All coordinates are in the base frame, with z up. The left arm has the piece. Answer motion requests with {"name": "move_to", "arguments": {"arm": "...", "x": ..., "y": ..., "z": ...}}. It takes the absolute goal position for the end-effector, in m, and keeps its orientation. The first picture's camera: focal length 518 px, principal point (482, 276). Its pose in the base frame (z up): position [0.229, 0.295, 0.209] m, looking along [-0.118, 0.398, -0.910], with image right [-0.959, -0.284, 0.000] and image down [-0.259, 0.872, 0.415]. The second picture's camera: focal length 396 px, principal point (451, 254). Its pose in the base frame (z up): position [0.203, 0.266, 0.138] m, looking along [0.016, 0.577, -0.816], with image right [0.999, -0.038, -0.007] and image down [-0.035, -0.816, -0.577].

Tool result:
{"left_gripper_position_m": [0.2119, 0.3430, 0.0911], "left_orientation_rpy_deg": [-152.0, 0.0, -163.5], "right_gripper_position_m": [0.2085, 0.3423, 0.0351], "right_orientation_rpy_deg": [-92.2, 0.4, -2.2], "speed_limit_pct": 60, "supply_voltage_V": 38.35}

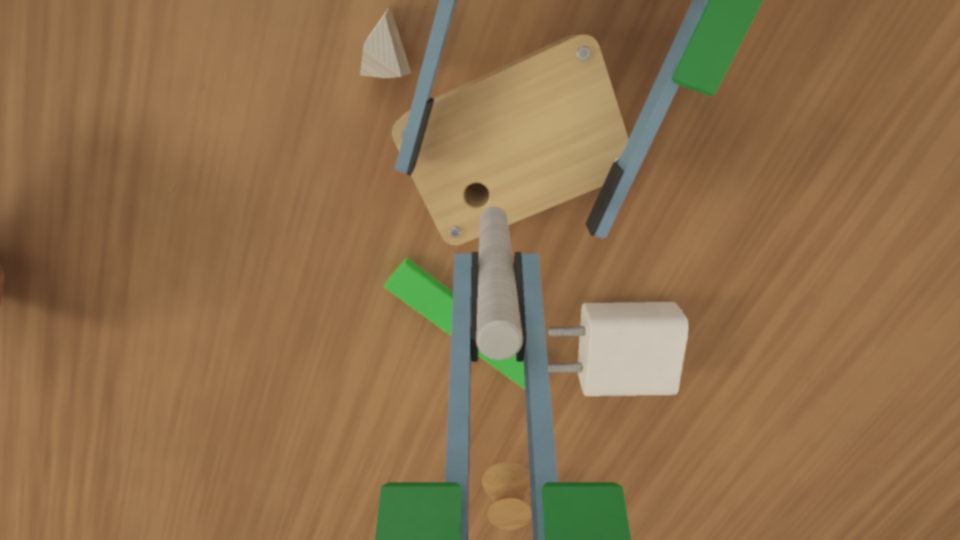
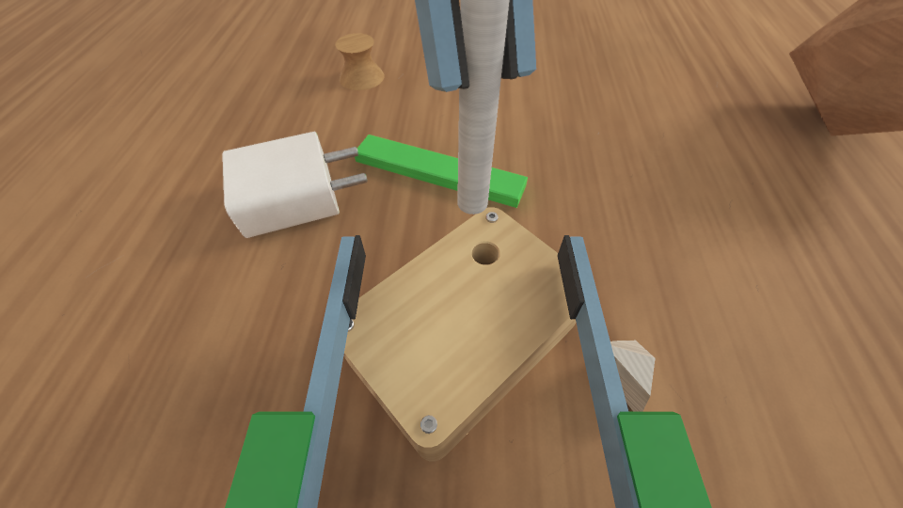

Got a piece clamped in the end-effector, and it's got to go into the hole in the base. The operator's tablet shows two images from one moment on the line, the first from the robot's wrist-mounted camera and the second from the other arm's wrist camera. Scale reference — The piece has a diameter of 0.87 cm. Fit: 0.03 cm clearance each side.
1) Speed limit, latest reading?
60%
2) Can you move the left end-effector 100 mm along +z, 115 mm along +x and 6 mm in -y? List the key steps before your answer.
Now at [0.2119, 0.3430, 0.0911]
Move by [0.1150, -0.0060, 0.1000]
x: 0.2119 + 0.1150 = 0.3269
y: 0.3430 - 0.0060 = 0.3370
z: 0.0911 + 0.1000 = 0.1911
So: {"name": "move_to", "arguments": {"arm": "left", "x": 0.3269, "y": 0.3370, "z": 0.1911}}
